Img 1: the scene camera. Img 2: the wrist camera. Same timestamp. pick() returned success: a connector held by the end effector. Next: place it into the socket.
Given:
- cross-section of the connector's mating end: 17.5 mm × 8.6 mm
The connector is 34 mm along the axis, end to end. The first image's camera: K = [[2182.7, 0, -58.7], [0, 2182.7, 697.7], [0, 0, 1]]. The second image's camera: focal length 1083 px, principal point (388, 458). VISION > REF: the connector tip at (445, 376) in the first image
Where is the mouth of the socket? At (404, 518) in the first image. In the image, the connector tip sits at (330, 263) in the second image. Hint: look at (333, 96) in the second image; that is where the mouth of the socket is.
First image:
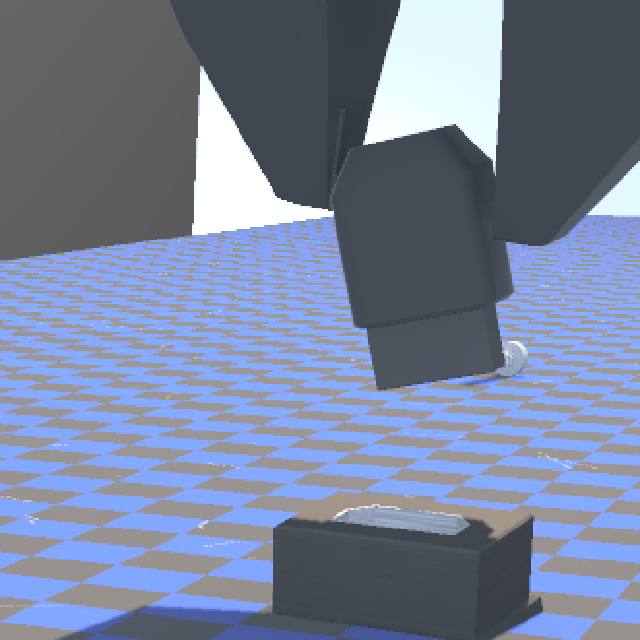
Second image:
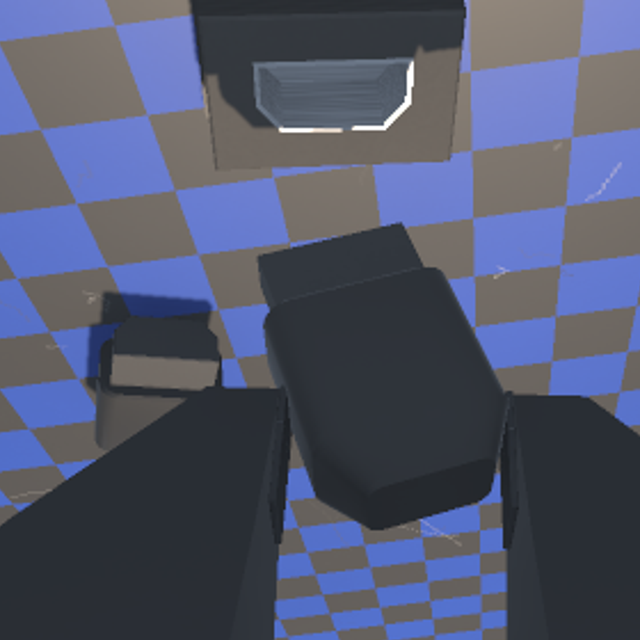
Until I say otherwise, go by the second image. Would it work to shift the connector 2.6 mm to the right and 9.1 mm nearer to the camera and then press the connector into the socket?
No. Tilt the connector's tail end 13° to the left, pivoting on its tip. Then make that move, and slide it straight in.
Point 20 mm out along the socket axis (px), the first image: (408, 381)
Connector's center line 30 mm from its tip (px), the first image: (408, 167)
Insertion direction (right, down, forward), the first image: [0.04, 0.94, 0.34]
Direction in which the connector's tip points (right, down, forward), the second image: [-0.33, -0.78, 0.53]
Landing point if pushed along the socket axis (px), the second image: (319, 158)
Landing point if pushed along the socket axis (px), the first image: (440, 504)
